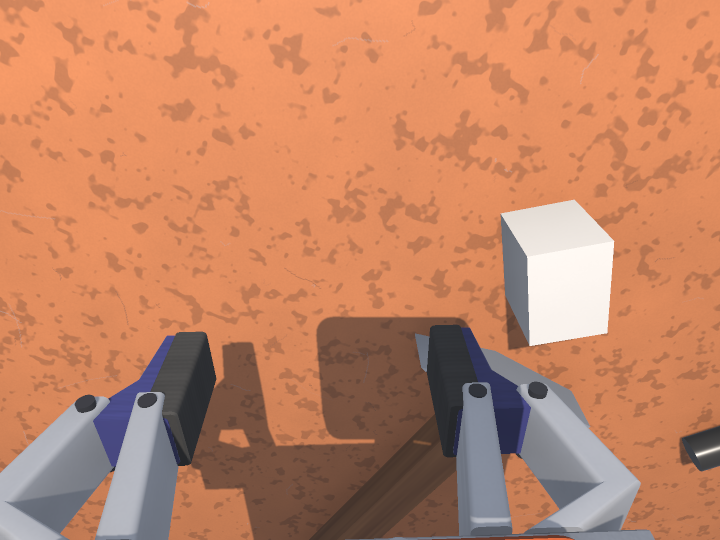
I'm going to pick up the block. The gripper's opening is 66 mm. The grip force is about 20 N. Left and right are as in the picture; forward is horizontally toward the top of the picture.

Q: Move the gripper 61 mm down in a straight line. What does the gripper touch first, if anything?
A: The table
